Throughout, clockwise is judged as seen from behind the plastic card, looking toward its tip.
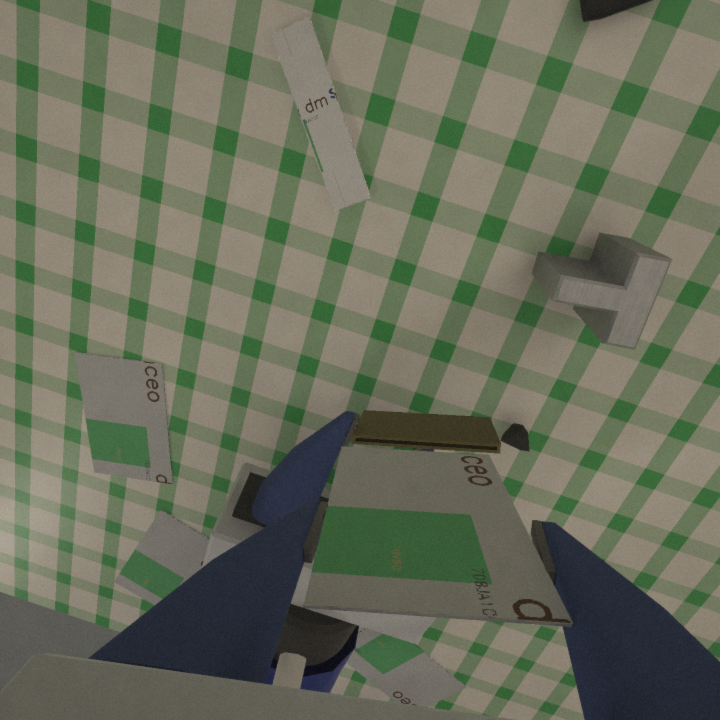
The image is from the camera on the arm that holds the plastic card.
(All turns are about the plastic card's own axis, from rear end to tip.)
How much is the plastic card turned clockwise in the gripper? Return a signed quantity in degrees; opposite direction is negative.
1
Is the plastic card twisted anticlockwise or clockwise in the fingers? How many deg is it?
clockwise, 1°
